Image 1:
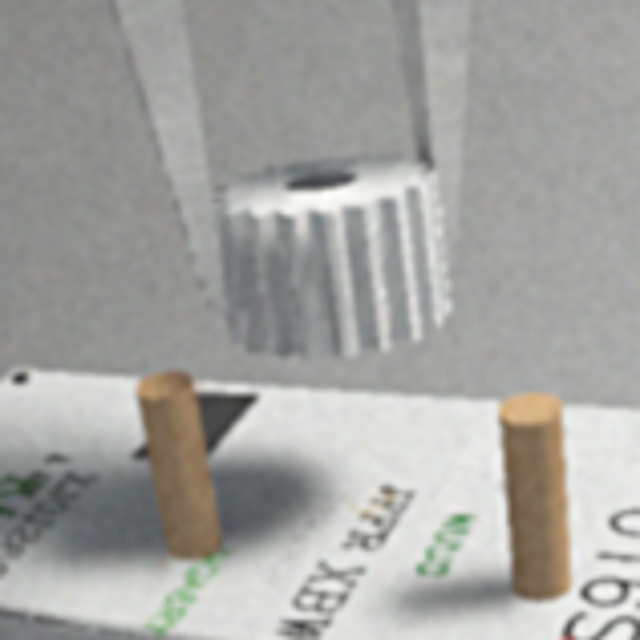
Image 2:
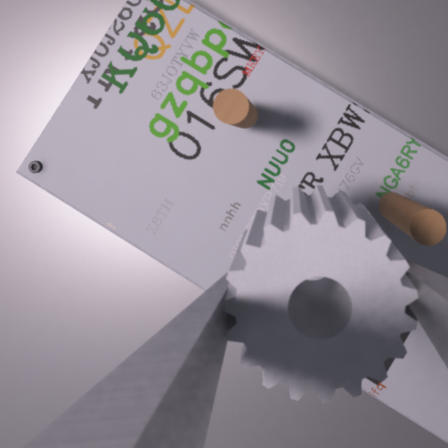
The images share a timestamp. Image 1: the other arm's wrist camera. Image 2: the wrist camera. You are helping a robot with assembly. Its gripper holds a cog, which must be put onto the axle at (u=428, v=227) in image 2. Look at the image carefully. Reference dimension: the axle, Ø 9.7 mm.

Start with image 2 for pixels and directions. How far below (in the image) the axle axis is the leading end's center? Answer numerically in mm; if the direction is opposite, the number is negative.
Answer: 6.9
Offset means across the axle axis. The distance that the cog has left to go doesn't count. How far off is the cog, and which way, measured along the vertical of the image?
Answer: 6.9 mm toward the bottom
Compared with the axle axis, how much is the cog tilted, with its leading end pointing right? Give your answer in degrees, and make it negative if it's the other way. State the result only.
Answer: 1
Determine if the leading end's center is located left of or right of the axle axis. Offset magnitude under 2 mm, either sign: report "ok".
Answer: Left
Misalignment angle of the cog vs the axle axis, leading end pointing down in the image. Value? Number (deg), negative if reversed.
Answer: -5
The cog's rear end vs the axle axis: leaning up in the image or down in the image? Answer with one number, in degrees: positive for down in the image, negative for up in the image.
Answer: 5
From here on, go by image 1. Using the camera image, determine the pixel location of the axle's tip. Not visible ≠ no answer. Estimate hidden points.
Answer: [164, 384]
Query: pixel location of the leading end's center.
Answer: [339, 319]
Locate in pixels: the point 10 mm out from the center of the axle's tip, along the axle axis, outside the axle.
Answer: [153, 329]
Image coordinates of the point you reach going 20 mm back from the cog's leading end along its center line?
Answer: [324, 205]
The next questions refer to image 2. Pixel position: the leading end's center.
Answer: [312, 256]
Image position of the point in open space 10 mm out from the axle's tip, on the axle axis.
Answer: [445, 237]
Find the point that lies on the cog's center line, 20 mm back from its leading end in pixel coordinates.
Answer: [318, 297]
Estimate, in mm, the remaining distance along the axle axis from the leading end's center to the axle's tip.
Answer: 2.4 mm
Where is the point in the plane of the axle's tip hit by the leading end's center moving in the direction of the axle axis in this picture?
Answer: [311, 253]
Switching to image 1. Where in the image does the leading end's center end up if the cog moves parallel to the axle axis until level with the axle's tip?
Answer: [341, 332]
